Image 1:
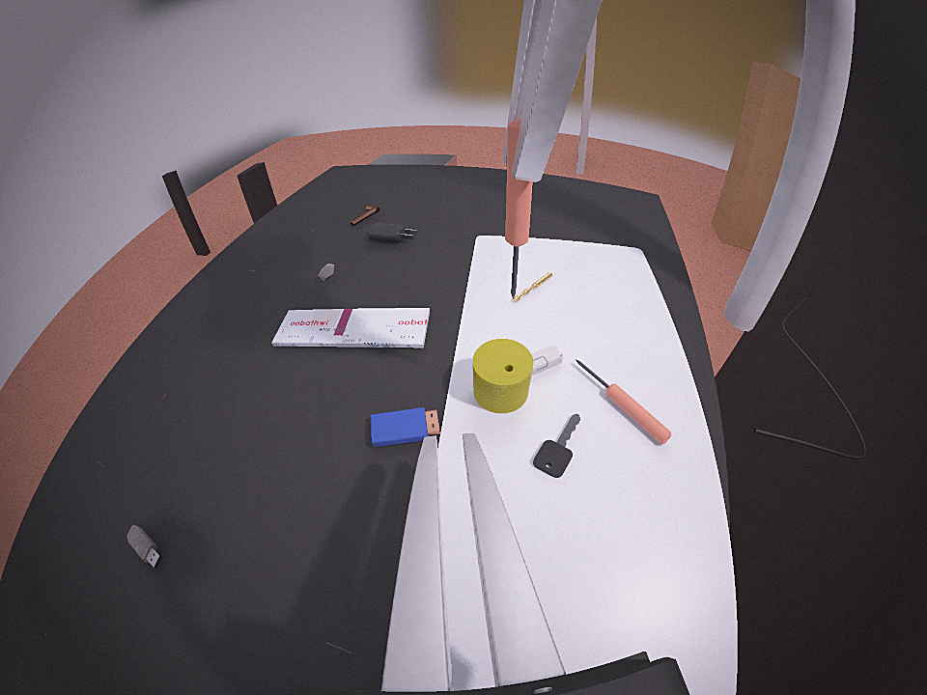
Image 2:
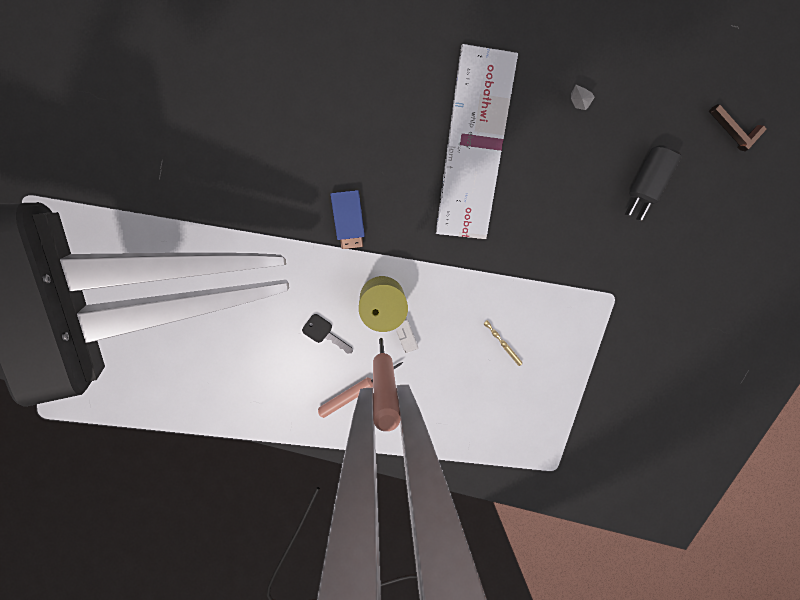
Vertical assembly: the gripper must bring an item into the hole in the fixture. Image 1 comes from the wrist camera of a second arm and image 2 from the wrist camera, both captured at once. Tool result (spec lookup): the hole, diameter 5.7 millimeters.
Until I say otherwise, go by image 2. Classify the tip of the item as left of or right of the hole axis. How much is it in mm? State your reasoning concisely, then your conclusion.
Leading end at [380, 337], hole at [375, 312]
Gap along the axis ≈ 58.9 mm
Pushed straight in, it lands at [379, 312]
Its miss has a component of 3.5 px right
Scale that way ≈ 1.16 px/mm
Offset = 3.5 / 1.16 = 3.0 mm
=> Right, 3.0 mm
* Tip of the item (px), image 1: [512, 298]
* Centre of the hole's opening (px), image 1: [508, 367]
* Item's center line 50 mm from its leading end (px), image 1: [517, 221]
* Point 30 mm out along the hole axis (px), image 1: [511, 337]
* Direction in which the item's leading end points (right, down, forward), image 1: [0.04, 0.67, 0.74]
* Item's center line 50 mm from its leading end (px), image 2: [383, 370]
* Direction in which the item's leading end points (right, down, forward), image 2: [-0.07, -0.26, 0.96]
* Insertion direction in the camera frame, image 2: [-0.07, -0.26, 0.96]
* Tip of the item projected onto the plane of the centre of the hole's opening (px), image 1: [507, 364]
